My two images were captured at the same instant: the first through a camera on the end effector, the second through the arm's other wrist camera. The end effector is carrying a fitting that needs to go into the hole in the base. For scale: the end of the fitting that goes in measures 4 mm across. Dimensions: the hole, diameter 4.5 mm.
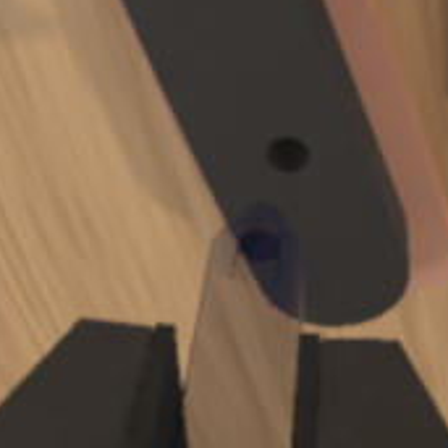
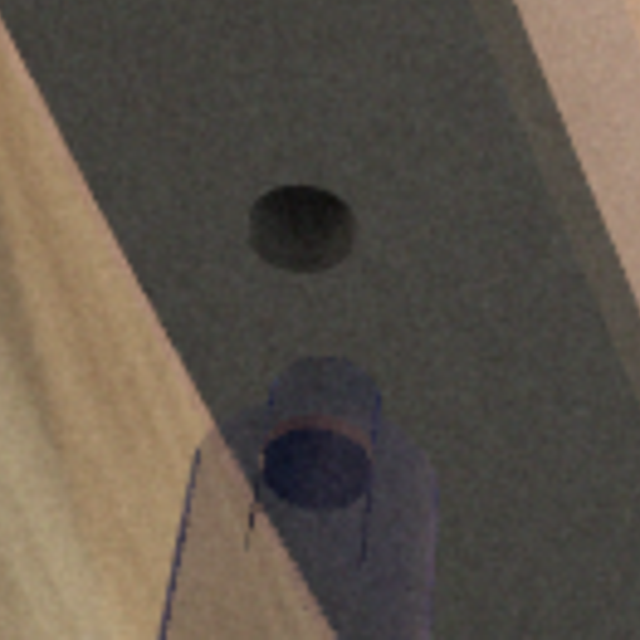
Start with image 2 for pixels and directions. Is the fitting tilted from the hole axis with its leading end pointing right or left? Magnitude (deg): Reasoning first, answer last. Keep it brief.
Leading end at (325, 395)
10 mm back along its center line: (301, 585)
If it were straight, that would be at (309, 591)
The difference has a component of 8.7 px left
At about 30.81 px/mm, that's 8.7 / 30.81 = 0.3 mm
Its tail end leans asin(0.3 / 10) = 2° that way, so its leading end points right
Answer: Right, 2°
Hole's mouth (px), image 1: (288, 155)
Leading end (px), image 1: (262, 217)
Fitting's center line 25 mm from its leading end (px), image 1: (236, 428)
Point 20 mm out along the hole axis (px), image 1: (268, 284)
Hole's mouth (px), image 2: (301, 229)
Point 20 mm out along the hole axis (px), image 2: (264, 588)
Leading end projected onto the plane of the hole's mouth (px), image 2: (339, 225)
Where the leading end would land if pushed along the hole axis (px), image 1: (273, 156)
